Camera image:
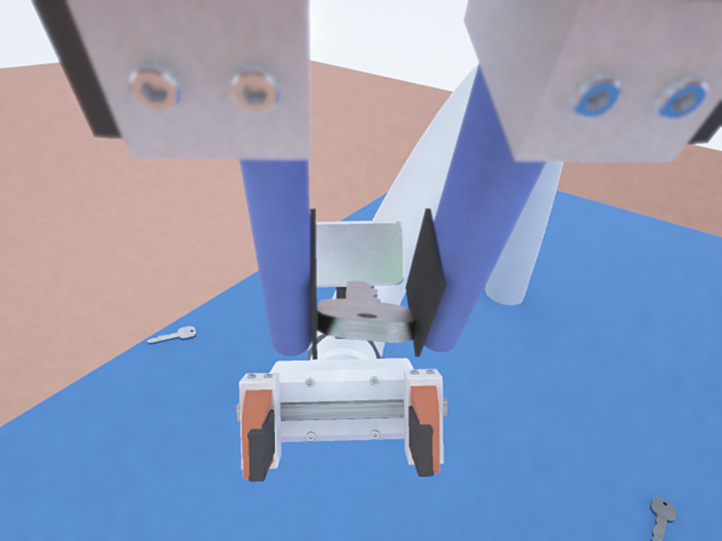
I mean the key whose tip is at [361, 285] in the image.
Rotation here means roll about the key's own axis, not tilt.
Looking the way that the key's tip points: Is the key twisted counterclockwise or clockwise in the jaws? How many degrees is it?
6° clockwise
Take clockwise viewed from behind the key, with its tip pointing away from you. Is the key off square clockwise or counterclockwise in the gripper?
Clockwise
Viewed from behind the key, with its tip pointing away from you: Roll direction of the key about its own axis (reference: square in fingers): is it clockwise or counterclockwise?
Clockwise
